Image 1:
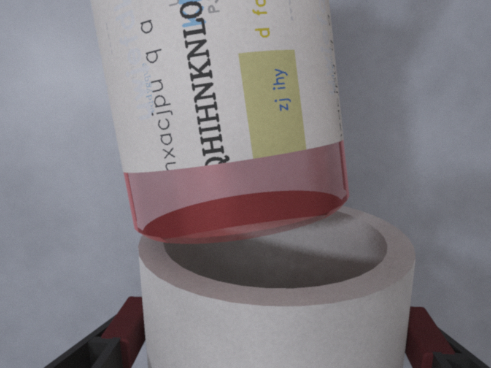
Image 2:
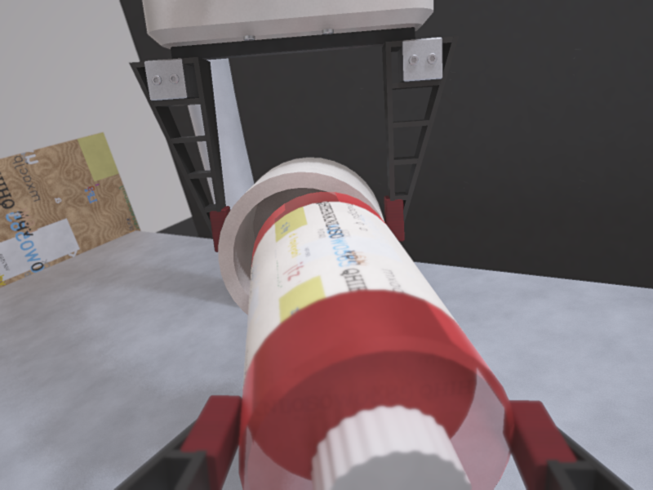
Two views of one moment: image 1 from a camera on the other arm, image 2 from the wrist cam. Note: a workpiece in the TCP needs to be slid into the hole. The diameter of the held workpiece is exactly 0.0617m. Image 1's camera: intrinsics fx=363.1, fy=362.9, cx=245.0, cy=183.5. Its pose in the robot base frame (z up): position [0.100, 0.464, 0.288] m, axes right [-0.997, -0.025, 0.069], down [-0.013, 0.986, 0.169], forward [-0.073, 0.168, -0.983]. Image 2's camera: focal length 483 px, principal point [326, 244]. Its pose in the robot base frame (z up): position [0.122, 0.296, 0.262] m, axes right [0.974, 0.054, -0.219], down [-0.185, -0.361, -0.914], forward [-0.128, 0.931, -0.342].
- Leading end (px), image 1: [242, 211]
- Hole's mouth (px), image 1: [272, 233]
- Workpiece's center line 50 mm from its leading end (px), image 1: [216, 36]
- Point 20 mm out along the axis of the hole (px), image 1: [273, 168]
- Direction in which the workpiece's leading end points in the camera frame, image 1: [0.14, 0.98, 0.14]
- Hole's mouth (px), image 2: [304, 258]
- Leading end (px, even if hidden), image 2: [323, 259]
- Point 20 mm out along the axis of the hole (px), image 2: [300, 274]
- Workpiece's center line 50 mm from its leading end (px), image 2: [339, 315]
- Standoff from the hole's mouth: 7.4 mm
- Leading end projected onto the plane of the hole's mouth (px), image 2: [324, 253]
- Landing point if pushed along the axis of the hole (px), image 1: [242, 234]
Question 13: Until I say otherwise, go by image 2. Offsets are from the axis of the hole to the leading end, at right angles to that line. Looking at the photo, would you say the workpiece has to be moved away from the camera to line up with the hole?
Yes
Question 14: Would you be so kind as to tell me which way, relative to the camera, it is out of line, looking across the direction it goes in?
Toward the camera
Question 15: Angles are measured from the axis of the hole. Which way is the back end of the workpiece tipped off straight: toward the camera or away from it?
The back end is tipped away from the camera.
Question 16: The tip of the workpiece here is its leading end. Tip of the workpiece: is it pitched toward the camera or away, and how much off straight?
Toward, 2.7°
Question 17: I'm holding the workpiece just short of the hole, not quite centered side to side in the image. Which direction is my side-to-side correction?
Leftward.
